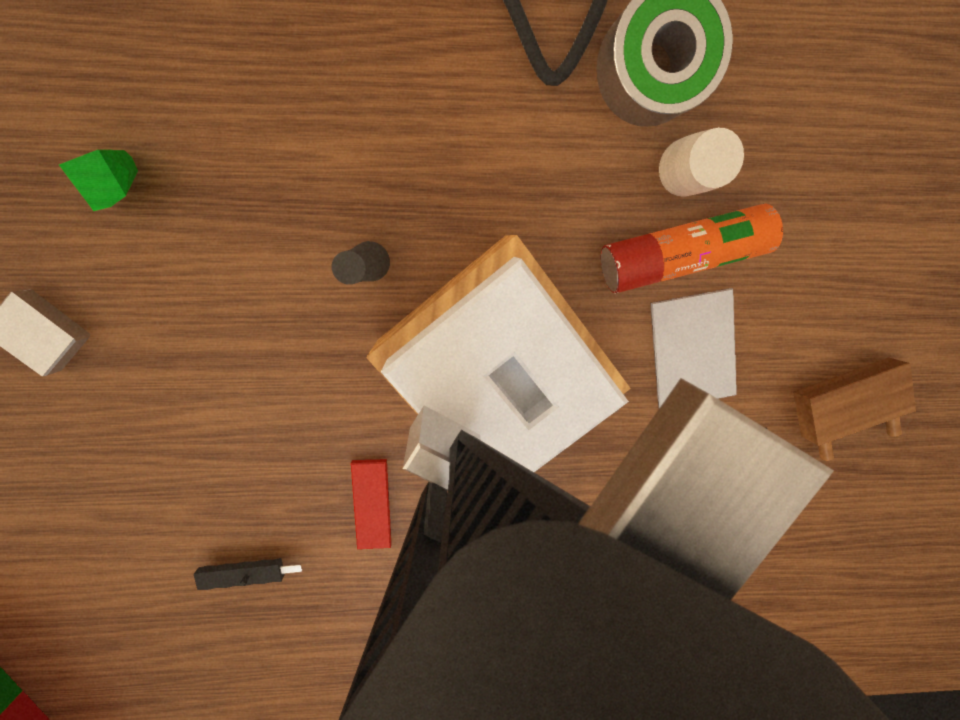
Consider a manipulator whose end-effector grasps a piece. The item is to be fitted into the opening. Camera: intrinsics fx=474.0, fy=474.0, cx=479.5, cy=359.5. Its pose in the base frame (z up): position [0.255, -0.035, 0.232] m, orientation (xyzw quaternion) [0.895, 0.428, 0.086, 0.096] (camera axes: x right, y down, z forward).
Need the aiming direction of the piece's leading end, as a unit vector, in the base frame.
[-0.03, 0.04, -1.00]
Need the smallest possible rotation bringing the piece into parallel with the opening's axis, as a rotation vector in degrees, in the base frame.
[-2, -2, 0]
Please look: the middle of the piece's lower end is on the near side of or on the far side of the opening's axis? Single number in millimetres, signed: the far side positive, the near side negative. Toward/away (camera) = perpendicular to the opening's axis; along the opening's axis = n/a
5
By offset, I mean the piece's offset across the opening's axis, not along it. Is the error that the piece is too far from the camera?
Yes
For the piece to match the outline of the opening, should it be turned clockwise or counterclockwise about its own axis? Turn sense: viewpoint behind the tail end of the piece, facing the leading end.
Clockwise
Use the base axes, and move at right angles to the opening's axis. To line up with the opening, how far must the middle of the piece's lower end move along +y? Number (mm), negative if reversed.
28
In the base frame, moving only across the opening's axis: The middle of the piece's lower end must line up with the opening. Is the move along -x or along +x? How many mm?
+x, 8 mm
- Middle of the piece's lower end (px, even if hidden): (445, 430)
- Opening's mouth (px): (521, 391)
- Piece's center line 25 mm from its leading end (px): (444, 467)
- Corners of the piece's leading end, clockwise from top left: (424, 407), (476, 434), (465, 452), (413, 425)
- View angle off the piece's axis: 25°
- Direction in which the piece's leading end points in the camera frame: [-0.06, -0.29, 0.95]
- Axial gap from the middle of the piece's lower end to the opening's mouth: 6 mm
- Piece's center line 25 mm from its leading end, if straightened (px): (445, 463)
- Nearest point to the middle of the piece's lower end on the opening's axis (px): (524, 396)
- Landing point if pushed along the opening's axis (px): (445, 424)
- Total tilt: 3°
